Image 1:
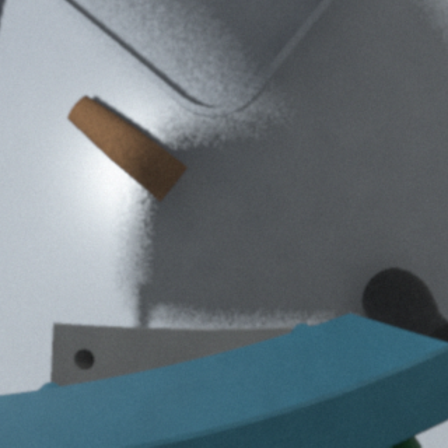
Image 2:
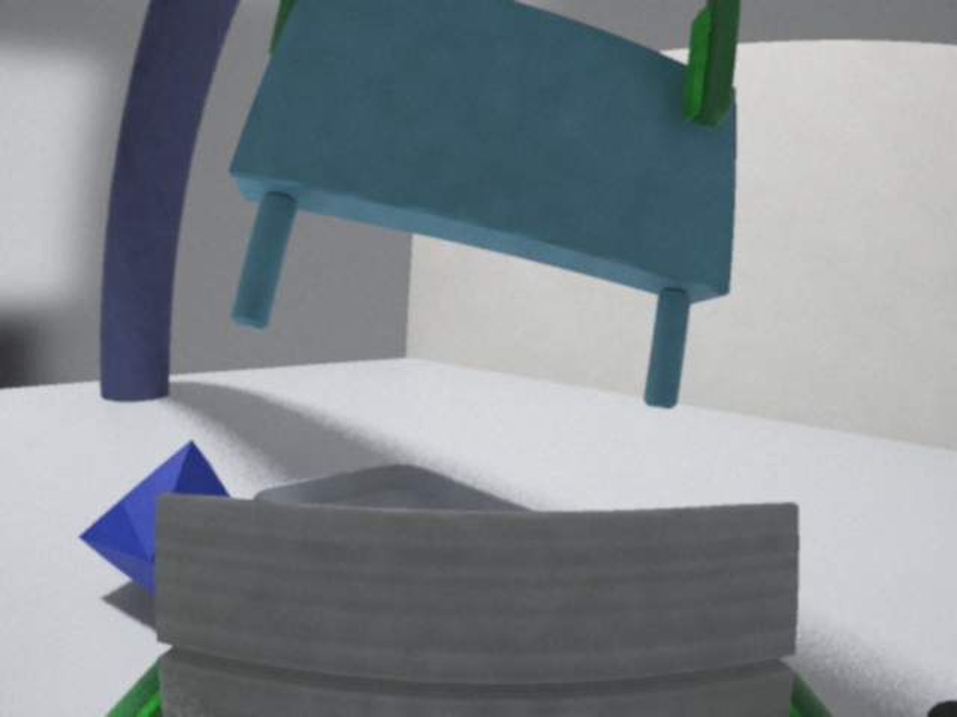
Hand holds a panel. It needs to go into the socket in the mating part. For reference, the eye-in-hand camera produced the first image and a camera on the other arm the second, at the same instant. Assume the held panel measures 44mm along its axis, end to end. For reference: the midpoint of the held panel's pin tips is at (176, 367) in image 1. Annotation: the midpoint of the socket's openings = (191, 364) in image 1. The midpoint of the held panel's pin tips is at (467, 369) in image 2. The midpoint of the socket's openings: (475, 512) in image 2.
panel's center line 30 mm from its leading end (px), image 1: (182, 424)
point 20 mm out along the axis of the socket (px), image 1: (177, 372)
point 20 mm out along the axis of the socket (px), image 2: (477, 317)
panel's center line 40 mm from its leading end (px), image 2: (528, 50)
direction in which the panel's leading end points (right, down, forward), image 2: [-0.18, 0.98, -0.08]
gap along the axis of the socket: 14.4 mm
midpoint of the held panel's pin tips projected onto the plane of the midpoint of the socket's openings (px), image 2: (464, 511)
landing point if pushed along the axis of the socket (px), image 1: (186, 362)
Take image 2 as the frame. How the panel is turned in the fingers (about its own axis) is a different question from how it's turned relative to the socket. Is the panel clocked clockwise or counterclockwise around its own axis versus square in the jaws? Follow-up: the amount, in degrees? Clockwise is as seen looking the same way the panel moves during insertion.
counterclockwise, 15 degrees
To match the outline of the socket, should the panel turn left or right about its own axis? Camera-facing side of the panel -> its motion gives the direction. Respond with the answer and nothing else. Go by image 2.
left
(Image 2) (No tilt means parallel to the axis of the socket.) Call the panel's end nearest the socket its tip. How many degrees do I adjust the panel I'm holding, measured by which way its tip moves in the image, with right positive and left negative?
9°
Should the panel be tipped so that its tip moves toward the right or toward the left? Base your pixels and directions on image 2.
Its tip should move toward the right.
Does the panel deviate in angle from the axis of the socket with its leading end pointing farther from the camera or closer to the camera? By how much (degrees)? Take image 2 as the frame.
farther, 10 degrees
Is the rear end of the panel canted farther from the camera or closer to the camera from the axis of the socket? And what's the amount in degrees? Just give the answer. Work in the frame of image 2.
closer, 10 degrees
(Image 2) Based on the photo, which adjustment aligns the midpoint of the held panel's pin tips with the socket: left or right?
right
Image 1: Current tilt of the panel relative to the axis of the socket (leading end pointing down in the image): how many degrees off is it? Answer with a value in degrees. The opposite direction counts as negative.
-10
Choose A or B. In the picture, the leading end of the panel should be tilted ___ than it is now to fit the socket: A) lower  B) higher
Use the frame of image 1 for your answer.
A
